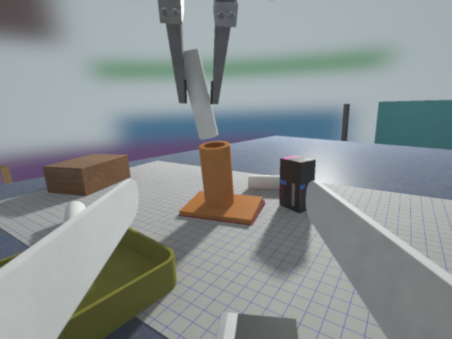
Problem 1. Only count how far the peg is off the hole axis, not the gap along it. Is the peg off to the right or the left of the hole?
It's off to the left.

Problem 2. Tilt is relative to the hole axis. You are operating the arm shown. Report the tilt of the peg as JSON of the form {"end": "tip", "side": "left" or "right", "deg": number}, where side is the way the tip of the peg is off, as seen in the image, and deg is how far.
{"end": "tip", "side": "right", "deg": 7.9}

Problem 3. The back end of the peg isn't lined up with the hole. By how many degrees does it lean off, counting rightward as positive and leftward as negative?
-7.9°
